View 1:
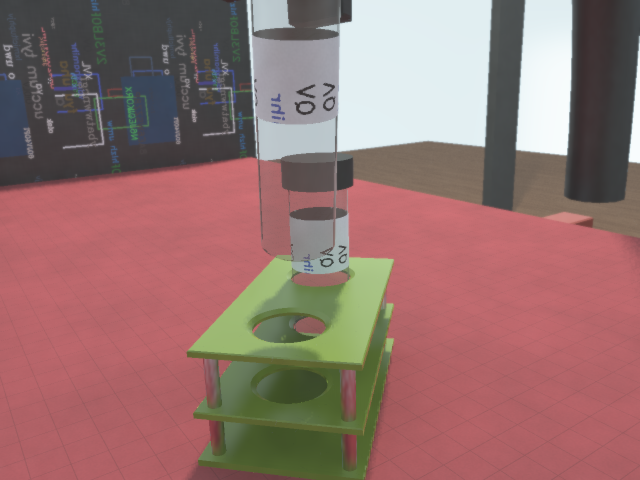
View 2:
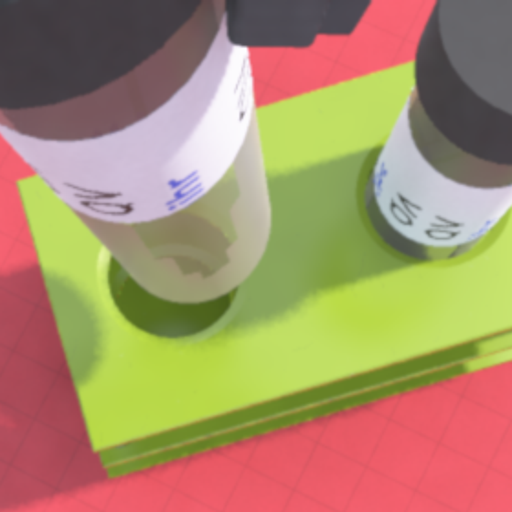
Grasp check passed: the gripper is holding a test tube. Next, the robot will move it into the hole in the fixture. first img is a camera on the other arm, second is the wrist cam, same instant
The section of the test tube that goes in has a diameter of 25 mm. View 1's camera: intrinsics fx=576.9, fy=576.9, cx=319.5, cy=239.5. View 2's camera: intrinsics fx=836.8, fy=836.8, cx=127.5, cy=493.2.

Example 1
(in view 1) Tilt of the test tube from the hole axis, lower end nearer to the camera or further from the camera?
Further
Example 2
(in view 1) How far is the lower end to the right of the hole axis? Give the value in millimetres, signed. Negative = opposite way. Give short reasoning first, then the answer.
Lower end at (298, 245), hole at (289, 324)
Gap along the axis ≈ 28.6 mm
Pushed straight in, it lands at (301, 322)
Its miss has a component of 12.8 px to the right
Scale that way ≈ 2.83 px/mm
Offset = 12.8 / 2.83 = 4.5 mm
Answer: 4.5
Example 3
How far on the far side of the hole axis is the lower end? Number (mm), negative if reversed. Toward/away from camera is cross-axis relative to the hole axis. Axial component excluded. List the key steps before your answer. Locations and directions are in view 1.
View 1: lower end at (298, 245), hole at (289, 324)
View 2: lower end at (192, 226), hole at (173, 271)
Let g be the gap along the axis, d the offset away from view 1's camera, and s the offset to the right in view 1
s ≈ 4.5 mm
In view 1 it looks 26.4 mm out along the axis: 0.91 g + 0.41 d = 26.4
In view 2 it looks 3.0 mm across the axis (right is positive): 0.84 d + 0.54 s = 3.0
Solving: g = 28.7 mm, d = 0.7 mm
Answer: 0.7
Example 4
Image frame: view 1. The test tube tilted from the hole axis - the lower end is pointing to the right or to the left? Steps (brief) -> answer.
Lower end at (298, 245)
50 mm back along its center line: (296, 98)
If it were straight, that would be at (291, 93)
The difference has a component of 4.3 px to the right
At about 3.24 px/mm, that's 4.3 / 3.24 = 1.3 mm
Its top leans asin(1.3 / 50) = 1° that way, so its lower end points to the left
Answer: Left
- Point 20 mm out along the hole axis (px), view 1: (286, 270)
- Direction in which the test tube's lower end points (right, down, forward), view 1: [-0.01, 0.88, 0.47]
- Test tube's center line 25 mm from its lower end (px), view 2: (166, 171)
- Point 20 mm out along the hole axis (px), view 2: (173, 228)
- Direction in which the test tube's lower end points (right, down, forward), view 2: [0.21, -0.03, 0.98]
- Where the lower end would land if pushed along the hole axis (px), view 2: (188, 288)
